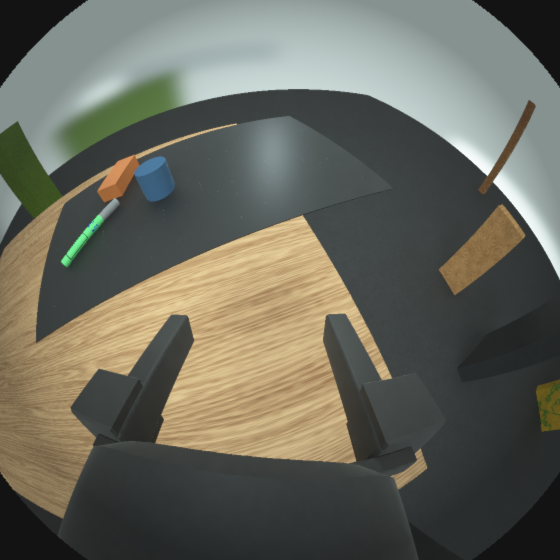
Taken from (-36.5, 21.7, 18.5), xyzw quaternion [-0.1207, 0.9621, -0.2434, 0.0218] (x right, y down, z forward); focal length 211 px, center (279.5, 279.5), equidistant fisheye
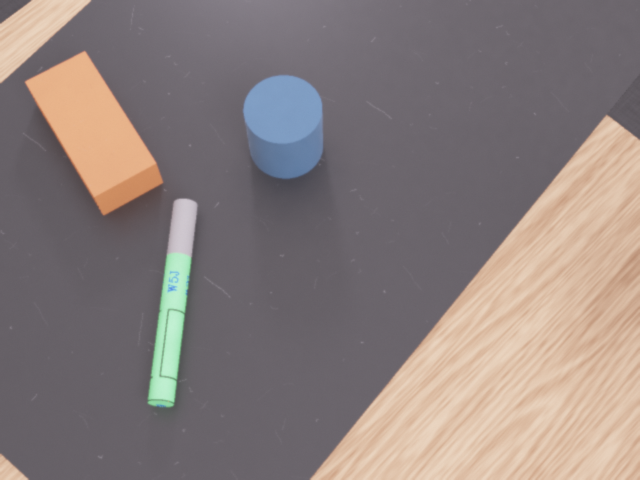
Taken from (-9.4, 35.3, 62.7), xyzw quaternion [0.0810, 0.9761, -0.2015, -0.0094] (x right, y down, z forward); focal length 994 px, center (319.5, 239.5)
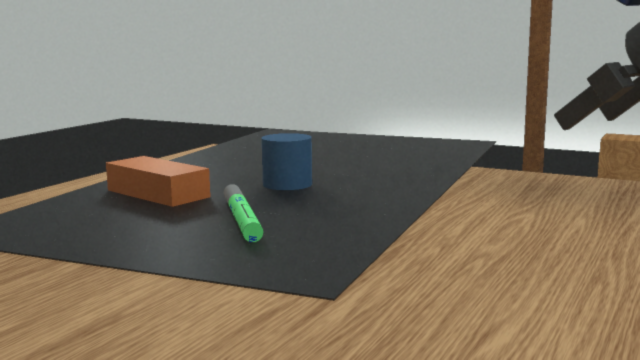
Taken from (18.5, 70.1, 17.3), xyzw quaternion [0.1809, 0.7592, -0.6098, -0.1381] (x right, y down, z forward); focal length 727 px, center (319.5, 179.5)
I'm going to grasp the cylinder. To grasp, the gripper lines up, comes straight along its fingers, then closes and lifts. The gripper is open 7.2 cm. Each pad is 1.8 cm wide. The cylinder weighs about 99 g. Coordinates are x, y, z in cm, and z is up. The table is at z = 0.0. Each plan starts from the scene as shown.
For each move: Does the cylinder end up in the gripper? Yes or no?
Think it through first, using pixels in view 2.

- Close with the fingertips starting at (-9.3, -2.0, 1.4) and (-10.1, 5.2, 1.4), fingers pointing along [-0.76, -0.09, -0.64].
Open fingertips: (246, 105) and (272, 193)
Their height above the table: 1.4 cm
Way in: clear.
The fingers overlap it by 1.5 cm from their tips.
They meet a corner or a slope.
That's too steep for friction to hold.
Answer: No

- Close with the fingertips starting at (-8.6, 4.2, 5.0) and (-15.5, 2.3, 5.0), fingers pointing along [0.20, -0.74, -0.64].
Open fingertips: (243, 159) and (343, 118)
Their height above the table: 5.0 cm
Way in: clear.
The fingers overlap it by 0.2 cm from their tips.
They meet a corner or a slope.
That's too steep for friction to hold.
Answer: No

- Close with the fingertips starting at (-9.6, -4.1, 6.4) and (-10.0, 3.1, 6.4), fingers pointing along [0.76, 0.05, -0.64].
Open fingertips: (240, 40) and (261, 131)
Their height above the table: 6.4 cm
Way in: clear.
Between the pads: nothing. They close 0.8 cm to the side of it.
Answer: No

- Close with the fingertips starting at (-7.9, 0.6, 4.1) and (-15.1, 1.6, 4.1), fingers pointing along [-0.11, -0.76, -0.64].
Open fingertips: (228, 120) and (335, 117)
Their height above the table: 4.1 cm
Way in: clear.
The fingers overlap it by 2.4 cm from their tips.
Width at the pads: 5.1 cm
Once gripped, the pads press on it head-on.
Weight: about 99 g
Center of mass: (284, 127)
The pads can hold that.
Answer: Yes

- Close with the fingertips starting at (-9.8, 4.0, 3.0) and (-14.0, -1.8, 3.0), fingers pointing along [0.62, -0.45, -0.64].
Open fingertips: (263, 168) and (311, 86)
Their height above the table: 3.0 cm
Way in: clear.
The fingers overlap it by 3.1 cm from their tips.
Width at the pads: 5.1 cm
Once gripped, the pads press on it head-on.
Weight: about 99 g
Center of mass: (284, 127)
The pads can hold that.
Answer: Yes

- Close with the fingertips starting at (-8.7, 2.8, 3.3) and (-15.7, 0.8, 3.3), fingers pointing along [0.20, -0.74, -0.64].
Open fingertips: (245, 152) and (341, 113)
Their height above the table: 3.3 cm
Way in: clear.
The fingers overlap it by 2.4 cm from their tips.
Width at the pads: 5.0 cm
Once gripped, the pads press on it about 15° from head-on.
Weight: about 99 g
Center of mass: (284, 127)
The pads can hold that.
Answer: Yes
